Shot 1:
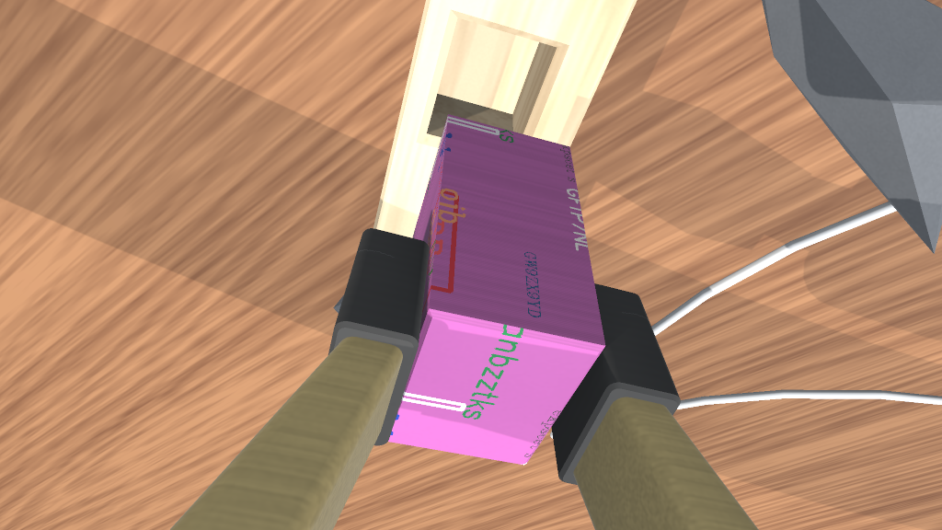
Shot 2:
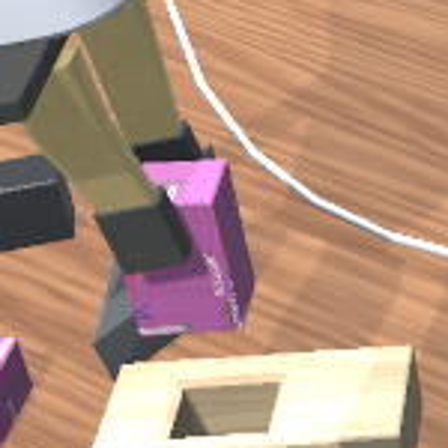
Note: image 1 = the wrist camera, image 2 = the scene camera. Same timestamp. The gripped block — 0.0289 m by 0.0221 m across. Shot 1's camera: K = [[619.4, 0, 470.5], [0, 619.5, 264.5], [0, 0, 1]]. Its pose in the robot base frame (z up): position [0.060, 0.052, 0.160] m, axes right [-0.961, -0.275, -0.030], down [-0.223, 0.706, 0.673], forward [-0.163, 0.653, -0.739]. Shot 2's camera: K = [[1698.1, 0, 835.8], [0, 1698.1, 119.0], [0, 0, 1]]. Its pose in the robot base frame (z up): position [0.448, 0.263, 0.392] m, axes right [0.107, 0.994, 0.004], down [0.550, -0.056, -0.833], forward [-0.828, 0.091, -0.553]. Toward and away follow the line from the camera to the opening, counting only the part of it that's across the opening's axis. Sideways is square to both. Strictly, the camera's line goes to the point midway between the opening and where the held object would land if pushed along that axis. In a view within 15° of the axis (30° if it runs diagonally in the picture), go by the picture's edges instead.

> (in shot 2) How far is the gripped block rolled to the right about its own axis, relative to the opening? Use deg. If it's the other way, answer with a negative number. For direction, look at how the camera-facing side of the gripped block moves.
0
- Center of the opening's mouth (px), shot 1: [488, 96]
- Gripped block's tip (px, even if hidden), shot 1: [485, 193]
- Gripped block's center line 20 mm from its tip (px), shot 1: [485, 265]
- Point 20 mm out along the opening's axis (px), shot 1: [487, 141]
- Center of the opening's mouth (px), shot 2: [224, 405]
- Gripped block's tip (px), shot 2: [200, 310]
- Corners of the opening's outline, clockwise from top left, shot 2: [182, 383], [279, 377], [267, 428], [166, 435]
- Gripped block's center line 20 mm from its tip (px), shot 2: [186, 257]
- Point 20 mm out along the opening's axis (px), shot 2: [211, 356]
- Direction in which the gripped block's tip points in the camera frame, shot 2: [0.00, 0.84, 0.55]
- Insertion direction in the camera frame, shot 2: [0.00, 0.83, 0.55]
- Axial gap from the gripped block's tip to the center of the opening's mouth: 38.2 mm
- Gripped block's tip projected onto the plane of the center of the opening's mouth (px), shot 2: [225, 405]
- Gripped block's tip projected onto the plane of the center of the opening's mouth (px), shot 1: [487, 97]
